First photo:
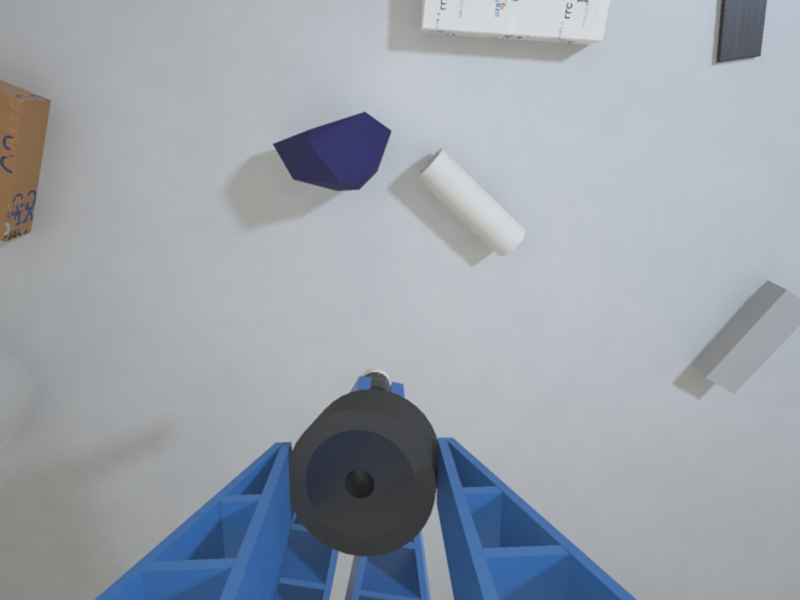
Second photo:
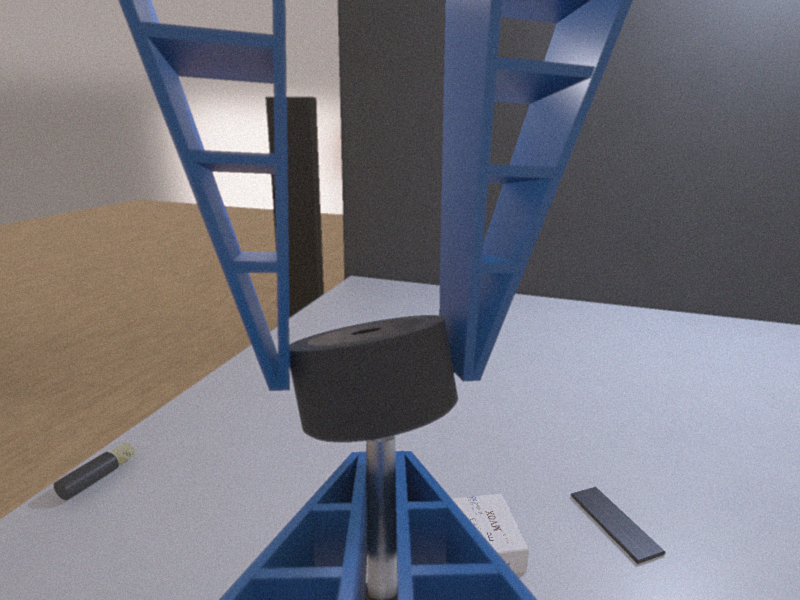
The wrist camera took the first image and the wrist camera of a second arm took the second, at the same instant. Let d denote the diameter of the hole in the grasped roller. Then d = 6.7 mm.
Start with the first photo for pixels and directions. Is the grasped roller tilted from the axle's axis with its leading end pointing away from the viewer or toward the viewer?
toward
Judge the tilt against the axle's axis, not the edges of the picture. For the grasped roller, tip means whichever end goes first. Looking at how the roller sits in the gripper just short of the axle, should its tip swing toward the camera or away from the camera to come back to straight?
Its tip should swing 2.5° away from the camera.
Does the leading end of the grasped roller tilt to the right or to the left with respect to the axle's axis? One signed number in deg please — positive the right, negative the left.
10.3
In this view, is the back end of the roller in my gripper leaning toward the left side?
Yes
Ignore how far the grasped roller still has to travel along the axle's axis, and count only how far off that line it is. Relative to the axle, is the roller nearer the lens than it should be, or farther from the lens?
Farther
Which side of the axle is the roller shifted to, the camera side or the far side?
The far side, 2 mm.
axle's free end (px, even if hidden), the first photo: [374, 437]
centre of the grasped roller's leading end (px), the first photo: [374, 452]
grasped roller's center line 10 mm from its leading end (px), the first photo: [366, 468]
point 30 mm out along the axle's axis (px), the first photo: [375, 483]
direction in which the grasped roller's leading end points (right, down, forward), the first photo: [0.13, -0.09, 0.99]
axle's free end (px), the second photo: [380, 435]
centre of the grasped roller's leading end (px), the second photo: [381, 412]
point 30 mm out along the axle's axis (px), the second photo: [378, 299]
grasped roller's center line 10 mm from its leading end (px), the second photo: [372, 367]
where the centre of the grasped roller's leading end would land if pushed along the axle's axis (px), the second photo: [381, 438]
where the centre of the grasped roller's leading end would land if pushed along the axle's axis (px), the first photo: [374, 445]
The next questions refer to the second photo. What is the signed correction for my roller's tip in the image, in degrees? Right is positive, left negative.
-9.7°
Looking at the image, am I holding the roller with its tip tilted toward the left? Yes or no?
No
